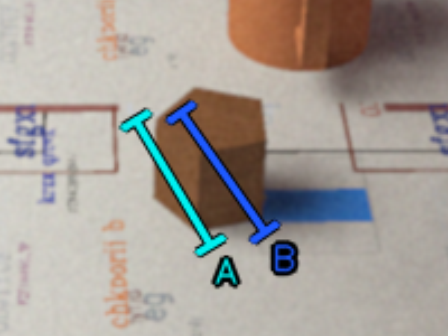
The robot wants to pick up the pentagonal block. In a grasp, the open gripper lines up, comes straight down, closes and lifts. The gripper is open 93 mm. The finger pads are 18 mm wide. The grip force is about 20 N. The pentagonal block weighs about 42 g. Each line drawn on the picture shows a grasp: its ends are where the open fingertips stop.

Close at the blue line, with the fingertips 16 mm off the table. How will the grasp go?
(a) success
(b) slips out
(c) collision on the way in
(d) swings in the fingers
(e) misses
a
